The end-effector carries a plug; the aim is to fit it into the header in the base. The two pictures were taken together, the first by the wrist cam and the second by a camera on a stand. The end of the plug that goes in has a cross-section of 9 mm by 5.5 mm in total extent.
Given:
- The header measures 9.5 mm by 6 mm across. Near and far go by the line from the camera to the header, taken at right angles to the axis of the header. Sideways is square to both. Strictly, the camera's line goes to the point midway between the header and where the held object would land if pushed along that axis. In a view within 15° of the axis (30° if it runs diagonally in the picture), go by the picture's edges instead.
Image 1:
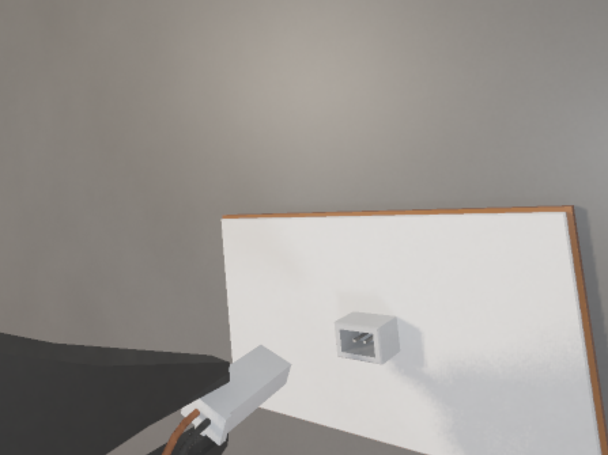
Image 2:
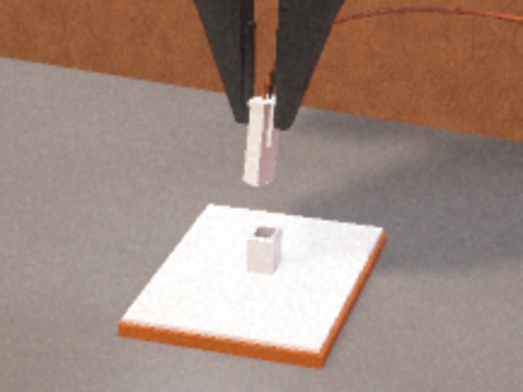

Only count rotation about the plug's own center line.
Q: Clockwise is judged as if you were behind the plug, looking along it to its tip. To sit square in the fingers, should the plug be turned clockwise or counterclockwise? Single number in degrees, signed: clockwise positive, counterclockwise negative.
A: -17
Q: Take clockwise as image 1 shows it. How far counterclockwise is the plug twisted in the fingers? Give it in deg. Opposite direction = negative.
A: -17
